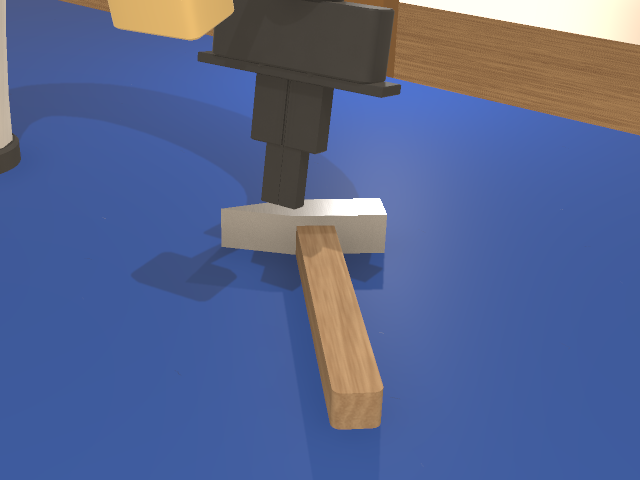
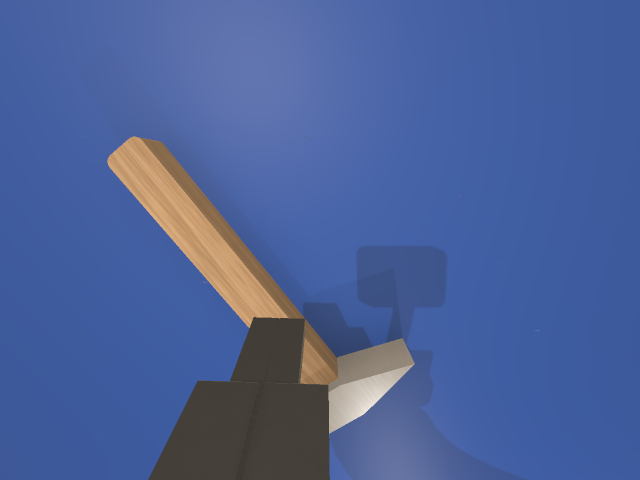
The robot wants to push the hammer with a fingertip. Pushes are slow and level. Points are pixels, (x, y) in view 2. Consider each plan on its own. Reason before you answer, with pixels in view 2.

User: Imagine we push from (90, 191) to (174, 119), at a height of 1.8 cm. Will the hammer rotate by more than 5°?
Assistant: Center of mass: (321, 384)
Looking along the push, its line passes 20.9 cm left of the center of mass.
Pushing on the left turns it clockwise.
Answer: Yes.

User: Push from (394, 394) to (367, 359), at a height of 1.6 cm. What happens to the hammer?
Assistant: Center of mass: (321, 384)
Looking along the push, its line passes 4.2 cm right of the center of mass.
Pushing on the right turns it counterclockwise.
Answer: It slides, and turns counterclockwise by about 25° (seen from above).
